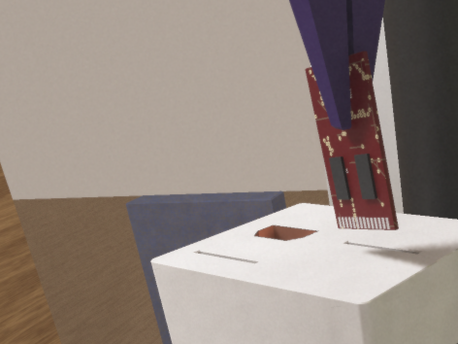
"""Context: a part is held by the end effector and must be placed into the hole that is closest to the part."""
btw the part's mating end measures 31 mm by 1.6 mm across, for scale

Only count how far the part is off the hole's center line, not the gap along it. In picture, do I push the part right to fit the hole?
Yes
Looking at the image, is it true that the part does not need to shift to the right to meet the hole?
No
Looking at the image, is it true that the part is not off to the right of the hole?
Yes
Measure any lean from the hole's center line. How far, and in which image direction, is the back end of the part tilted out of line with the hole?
4° to the left
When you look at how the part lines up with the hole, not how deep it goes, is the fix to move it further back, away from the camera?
Yes
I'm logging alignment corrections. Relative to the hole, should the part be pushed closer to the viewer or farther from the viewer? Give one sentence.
It should be pushed farther from the viewer.
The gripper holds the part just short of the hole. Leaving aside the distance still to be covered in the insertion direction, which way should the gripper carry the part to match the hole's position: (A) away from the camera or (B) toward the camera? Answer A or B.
A
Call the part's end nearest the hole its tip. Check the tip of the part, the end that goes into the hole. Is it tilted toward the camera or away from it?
Toward the camera
